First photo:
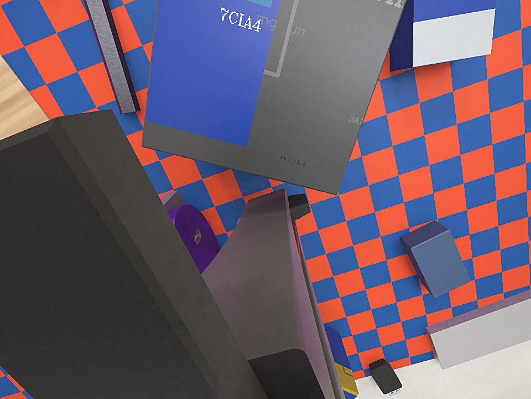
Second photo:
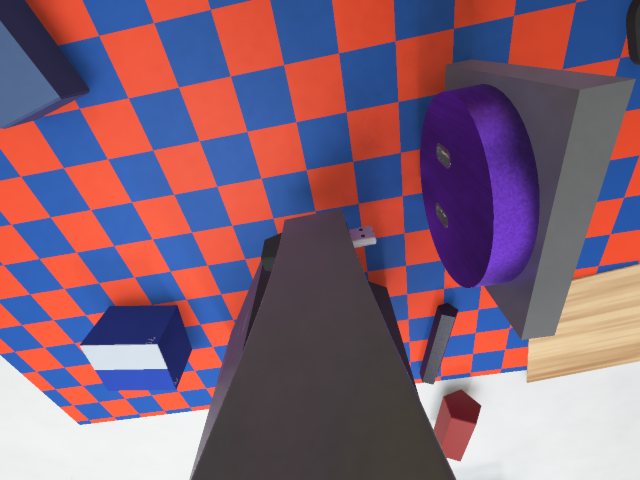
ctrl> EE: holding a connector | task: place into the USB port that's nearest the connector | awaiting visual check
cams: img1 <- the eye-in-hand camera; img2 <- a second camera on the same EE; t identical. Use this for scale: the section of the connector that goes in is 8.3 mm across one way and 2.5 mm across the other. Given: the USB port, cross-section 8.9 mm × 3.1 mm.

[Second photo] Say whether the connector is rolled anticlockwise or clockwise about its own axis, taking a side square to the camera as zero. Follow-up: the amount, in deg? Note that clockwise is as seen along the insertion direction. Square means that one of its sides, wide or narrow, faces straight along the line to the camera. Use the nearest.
31° clockwise
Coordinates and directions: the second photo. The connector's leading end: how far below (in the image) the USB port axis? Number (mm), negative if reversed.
2
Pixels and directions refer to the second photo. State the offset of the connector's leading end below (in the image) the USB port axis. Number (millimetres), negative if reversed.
2
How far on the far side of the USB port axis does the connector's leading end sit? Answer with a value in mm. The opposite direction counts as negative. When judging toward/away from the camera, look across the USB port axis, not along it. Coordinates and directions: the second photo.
-2
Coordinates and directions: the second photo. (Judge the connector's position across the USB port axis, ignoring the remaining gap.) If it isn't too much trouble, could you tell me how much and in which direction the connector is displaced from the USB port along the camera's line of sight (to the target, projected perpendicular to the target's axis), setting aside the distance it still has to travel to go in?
2 mm toward the camera
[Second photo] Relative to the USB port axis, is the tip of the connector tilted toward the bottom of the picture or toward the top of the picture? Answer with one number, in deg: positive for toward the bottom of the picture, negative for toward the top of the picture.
-1
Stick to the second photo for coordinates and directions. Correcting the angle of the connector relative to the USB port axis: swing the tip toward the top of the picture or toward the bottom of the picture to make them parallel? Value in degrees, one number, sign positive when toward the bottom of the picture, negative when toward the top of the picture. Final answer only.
1
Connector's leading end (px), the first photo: [237, 224]
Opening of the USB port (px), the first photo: [197, 236]
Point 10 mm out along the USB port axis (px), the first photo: [217, 230]
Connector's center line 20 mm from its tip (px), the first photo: [280, 211]
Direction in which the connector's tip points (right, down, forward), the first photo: [-0.94, 0.31, 0.12]
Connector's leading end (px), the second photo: [373, 234]
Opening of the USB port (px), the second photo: [441, 215]
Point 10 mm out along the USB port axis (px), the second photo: [407, 220]
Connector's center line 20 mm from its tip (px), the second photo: [306, 247]
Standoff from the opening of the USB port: 20 mm
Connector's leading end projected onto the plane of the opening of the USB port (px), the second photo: [445, 222]
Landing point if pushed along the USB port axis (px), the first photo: [195, 239]
